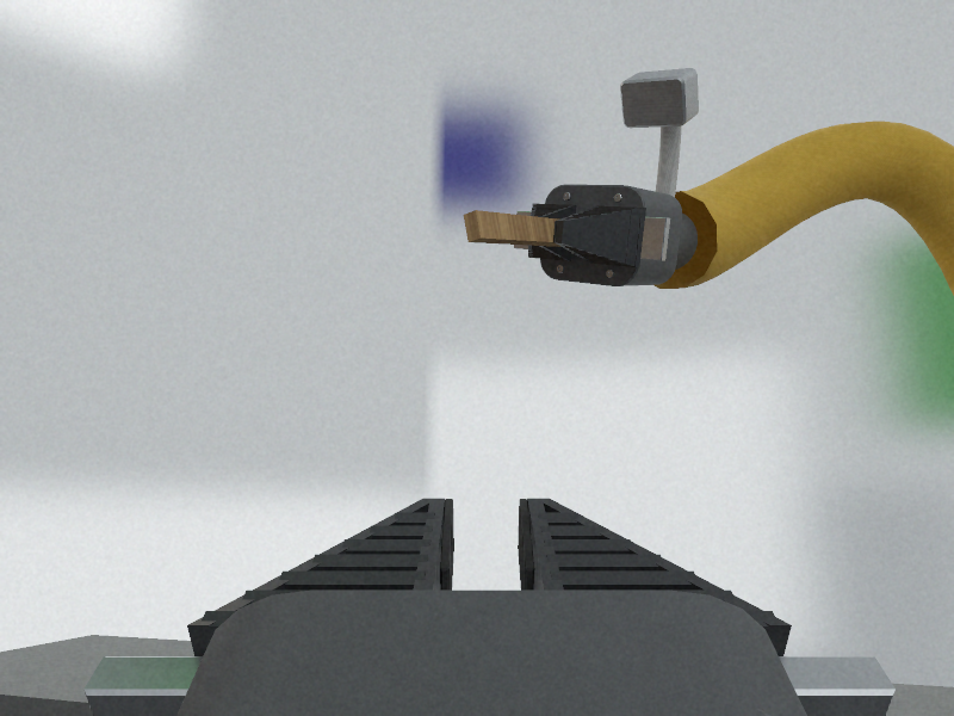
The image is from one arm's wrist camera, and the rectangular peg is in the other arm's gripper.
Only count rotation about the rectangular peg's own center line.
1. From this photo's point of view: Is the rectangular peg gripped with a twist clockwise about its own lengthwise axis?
no
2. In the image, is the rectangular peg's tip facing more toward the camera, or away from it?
toward
